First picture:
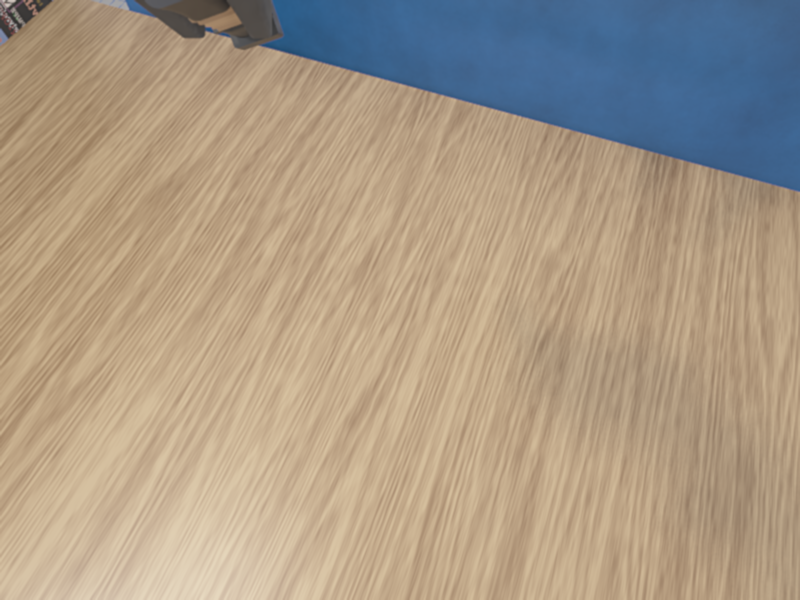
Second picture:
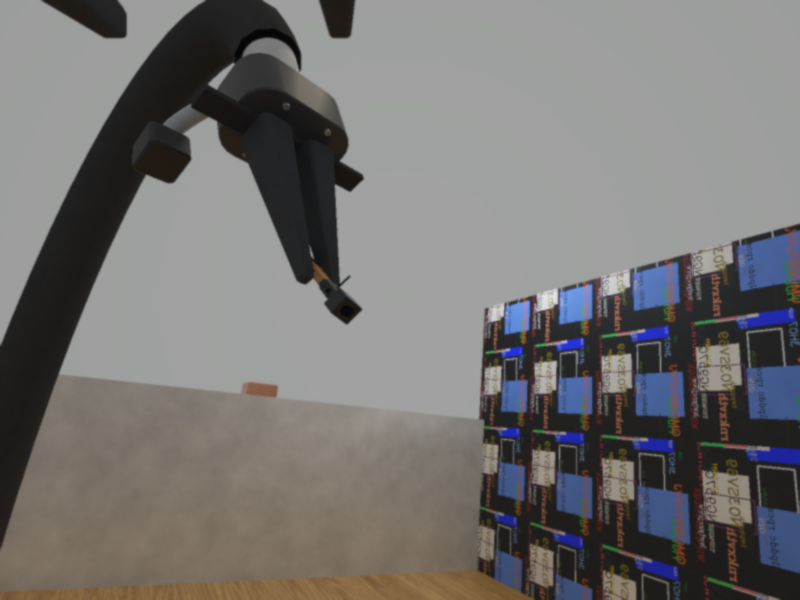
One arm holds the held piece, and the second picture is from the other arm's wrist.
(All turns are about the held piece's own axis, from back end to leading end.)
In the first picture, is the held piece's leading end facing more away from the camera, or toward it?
Away

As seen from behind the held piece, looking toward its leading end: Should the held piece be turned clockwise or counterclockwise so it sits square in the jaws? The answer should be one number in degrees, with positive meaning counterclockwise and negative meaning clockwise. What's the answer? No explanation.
-17

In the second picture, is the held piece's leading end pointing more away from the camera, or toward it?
Toward

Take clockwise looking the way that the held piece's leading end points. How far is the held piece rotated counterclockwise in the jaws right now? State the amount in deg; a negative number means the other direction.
17

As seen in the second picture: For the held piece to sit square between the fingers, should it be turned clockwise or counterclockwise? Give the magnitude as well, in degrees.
17° counterclockwise

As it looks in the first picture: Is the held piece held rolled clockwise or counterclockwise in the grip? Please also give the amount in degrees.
17° counterclockwise
